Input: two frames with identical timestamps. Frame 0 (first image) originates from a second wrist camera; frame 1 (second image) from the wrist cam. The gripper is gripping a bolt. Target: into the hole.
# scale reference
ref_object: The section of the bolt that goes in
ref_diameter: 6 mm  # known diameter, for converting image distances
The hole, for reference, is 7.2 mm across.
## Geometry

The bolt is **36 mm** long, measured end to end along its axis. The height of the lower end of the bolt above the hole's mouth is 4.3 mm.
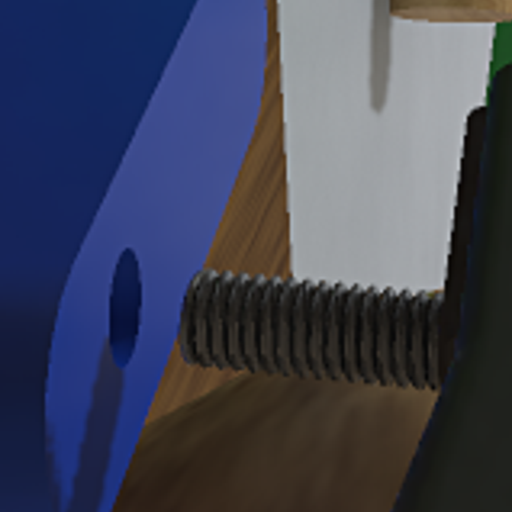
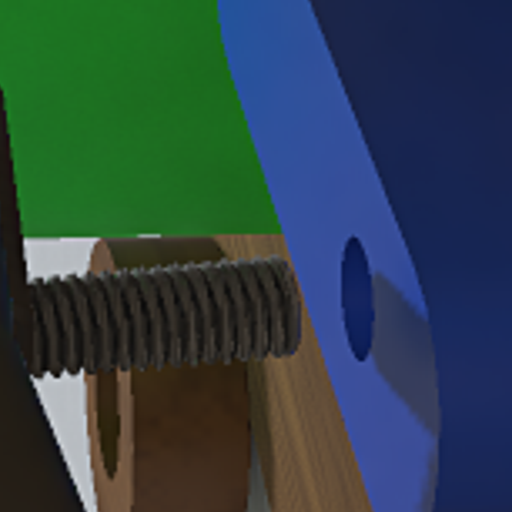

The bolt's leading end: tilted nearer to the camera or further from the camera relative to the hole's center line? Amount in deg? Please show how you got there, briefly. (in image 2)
Leading end at (285, 305)
10 mm back along its center line: (117, 320)
If it were straight, that would be at (113, 309)
The difference has a component of 2.6 px nearer to the camera
At about 2.66 px/mm, that's 2.6 / 2.66 = 1.0 mm
Its rear end leans asin(1.0 / 10) = 6° that way, so its leading end points further from the camera
Final answer: Further, 6°
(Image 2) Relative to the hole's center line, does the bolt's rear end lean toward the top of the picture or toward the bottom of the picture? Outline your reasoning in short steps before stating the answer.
Leading end at (285, 305)
10 mm back along its center line: (117, 320)
If it were straight, that would be at (113, 309)
The difference has a component of 11.4 px toward the bottom of the picture
At about 17.68 px/mm, that's 11.4 / 17.68 = 0.6 mm
Its rear end leans asin(0.6 / 10) = 3° that way, so its leading end points toward the top of the picture
Final answer: Down
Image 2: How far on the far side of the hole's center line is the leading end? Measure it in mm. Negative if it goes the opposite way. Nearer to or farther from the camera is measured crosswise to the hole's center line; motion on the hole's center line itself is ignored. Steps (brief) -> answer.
Image 2: leading end at (285, 305), hole at (356, 298)
Image 1: leading end at (194, 316), hole at (125, 308)
Let g be the gap along the axis, d the offset away from image 2's camera, and s the offset downward in image 2
s ≈ 0.3 mm
In image 2 it looks 4.1 mm out along the axis: 0.97 g + 0.25 d = 4.1
In image 1 it looks 0.5 mm across the axis (down is positive): -0.98 d - 0.2 s = 0.5
Solving: g = 4.4 mm, d = -0.6 mm
Final answer: -0.6
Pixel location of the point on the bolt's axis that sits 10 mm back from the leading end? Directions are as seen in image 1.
(356, 333)
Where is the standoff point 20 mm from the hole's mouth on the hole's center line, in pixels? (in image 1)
(454, 312)
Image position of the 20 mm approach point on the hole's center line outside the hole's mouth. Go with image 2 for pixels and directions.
(15, 306)
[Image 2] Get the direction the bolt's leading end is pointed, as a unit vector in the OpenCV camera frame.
[0.99, -0.06, 0.13]
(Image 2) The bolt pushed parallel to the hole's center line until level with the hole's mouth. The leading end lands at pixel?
(359, 303)
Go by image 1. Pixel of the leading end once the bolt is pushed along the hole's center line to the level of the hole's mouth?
(123, 315)
